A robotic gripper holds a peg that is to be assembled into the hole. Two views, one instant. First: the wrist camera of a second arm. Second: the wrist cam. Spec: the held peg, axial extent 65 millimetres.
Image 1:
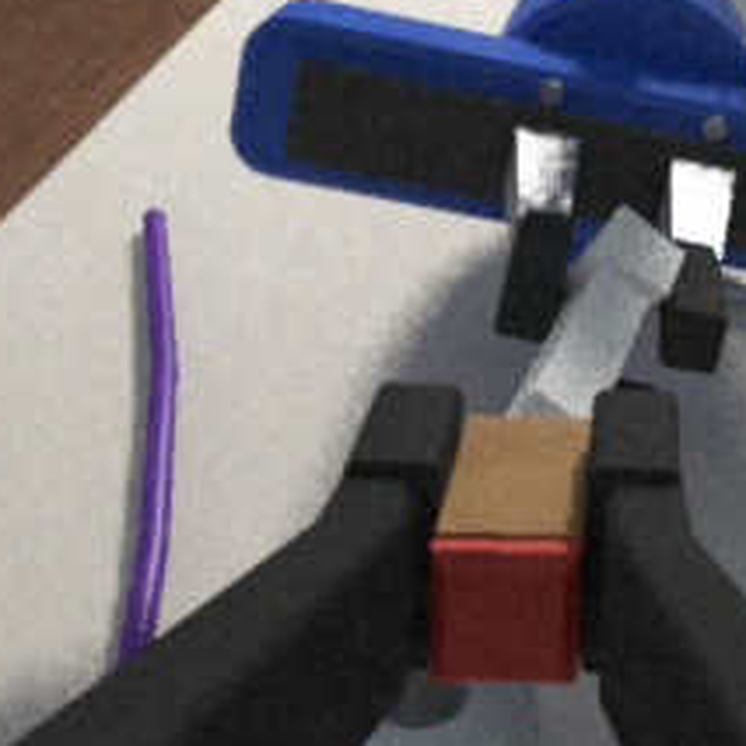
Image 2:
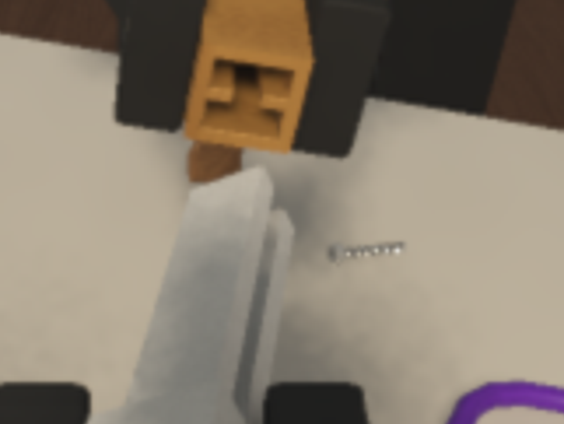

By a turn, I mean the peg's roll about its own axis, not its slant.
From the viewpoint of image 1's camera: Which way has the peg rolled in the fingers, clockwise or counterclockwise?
Clockwise
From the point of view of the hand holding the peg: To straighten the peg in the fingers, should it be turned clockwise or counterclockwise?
Clockwise
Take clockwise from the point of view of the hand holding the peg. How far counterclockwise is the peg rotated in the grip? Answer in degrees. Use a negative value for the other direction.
26
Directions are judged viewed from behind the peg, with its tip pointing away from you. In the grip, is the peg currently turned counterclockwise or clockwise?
Counterclockwise
